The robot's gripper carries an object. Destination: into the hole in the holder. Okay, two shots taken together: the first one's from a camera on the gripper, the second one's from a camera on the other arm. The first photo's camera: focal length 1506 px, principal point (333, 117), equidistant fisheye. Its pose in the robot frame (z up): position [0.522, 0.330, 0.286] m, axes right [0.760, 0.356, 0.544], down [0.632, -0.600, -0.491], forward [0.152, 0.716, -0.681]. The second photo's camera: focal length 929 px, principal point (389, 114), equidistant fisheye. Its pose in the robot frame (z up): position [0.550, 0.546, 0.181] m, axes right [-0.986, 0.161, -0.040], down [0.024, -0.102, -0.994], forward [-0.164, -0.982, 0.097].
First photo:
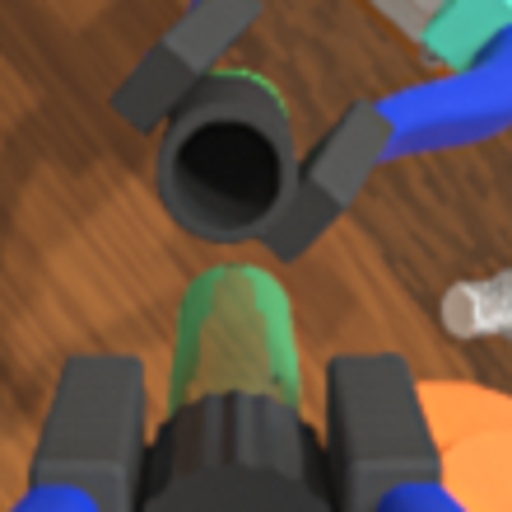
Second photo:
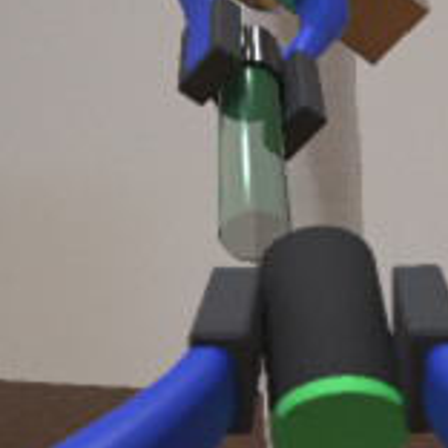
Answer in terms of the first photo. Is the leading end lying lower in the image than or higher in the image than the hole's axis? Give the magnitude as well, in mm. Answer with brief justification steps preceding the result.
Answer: Leading end at (234, 316), hole at (226, 174)
Gap along the axis ≈ 15.1 mm
Pushed straight in, it lands at (234, 274)
Its miss has a component of 99.6 px toward the bottom of the picture
Scale that way ≈ 9.65 px/mm
Offset = 99.6 / 9.65 = 10.3 mm
So: Lower, 10.3 mm
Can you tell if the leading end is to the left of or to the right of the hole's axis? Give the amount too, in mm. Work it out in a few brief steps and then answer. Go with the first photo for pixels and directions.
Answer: Leading end at (234, 316), hole at (226, 174)
Gap along the axis ≈ 15.1 mm
Pushed straight in, it lands at (234, 274)
Its miss has a component of 6.1 px to the right
Scale that way ≈ 9.82 px/mm
Offset = 6.1 / 9.82 = 0.6 mm
So: Right, 0.6 mm
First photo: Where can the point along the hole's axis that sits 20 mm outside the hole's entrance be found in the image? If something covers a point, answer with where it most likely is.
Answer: (225, 219)
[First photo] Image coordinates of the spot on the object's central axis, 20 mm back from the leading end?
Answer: (235, 388)
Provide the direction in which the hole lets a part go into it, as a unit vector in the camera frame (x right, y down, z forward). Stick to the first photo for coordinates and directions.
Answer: [-0.07, -0.16, 0.99]
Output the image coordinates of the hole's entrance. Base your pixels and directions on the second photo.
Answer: (316, 268)
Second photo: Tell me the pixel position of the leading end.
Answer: (255, 237)
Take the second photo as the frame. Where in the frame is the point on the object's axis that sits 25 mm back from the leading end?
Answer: (250, 136)
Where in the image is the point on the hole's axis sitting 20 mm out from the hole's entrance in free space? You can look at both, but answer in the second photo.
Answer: (304, 172)
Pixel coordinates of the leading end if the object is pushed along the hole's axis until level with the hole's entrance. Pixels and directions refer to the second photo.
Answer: (260, 313)
